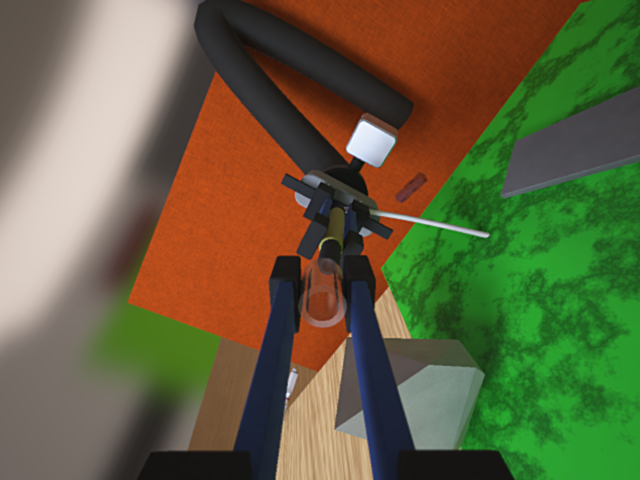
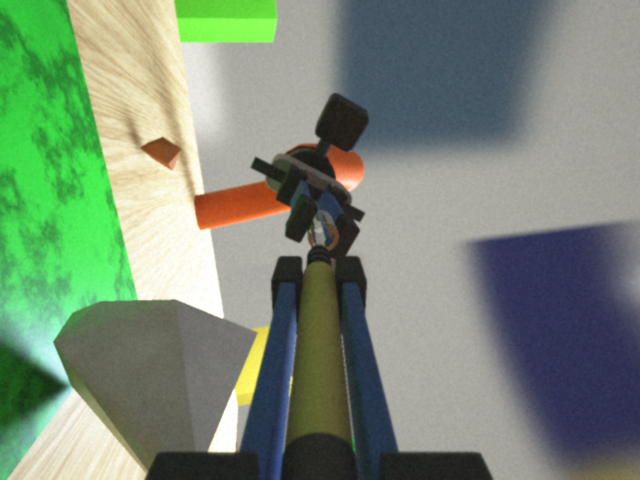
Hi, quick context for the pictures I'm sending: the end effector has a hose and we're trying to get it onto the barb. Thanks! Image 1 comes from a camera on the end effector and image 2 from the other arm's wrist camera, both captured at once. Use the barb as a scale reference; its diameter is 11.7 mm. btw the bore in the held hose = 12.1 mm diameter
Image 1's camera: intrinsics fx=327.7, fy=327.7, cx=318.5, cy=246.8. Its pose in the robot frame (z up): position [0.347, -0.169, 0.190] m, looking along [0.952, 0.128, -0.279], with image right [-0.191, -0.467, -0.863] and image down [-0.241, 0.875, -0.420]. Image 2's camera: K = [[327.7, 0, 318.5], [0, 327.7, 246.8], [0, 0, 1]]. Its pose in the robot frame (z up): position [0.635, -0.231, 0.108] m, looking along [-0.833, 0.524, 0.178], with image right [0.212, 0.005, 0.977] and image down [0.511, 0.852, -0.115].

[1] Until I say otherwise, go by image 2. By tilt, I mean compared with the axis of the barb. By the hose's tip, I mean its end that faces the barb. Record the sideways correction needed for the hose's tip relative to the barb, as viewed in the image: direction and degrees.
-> Left, 5°

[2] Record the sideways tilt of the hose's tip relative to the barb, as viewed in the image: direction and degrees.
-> Right, 5°

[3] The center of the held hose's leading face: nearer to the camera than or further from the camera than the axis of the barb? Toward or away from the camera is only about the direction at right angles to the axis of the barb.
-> nearer

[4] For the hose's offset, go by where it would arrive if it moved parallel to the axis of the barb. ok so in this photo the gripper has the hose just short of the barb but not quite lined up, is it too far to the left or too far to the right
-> too far to the right

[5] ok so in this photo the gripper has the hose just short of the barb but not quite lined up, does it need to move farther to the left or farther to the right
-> farther to the left

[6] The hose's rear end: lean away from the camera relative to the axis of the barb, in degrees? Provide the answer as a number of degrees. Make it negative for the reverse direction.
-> -2

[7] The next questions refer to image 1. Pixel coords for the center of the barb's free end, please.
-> (327, 266)

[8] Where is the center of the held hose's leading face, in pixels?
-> (322, 276)

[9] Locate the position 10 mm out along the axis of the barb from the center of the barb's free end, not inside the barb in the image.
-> (326, 274)

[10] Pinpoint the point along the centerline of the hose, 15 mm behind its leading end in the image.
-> (322, 292)

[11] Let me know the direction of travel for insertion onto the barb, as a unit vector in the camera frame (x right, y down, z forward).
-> [0.09, -0.32, 0.94]

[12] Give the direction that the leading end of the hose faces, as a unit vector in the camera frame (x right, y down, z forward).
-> [0.01, -0.34, 0.94]

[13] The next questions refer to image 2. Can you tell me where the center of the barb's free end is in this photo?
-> (318, 252)

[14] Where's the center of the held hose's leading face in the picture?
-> (323, 237)

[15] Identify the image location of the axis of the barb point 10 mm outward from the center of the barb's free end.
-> (318, 246)

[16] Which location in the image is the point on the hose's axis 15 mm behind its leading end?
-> (320, 229)

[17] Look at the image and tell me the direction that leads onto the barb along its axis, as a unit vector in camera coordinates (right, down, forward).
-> [0.00, 0.34, -0.94]

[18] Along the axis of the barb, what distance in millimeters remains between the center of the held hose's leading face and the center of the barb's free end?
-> 18.7 mm

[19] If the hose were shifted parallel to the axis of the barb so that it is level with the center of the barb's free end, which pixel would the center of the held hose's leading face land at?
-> (323, 249)

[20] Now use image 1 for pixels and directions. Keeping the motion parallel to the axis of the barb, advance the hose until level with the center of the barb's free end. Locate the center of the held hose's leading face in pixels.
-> (325, 261)
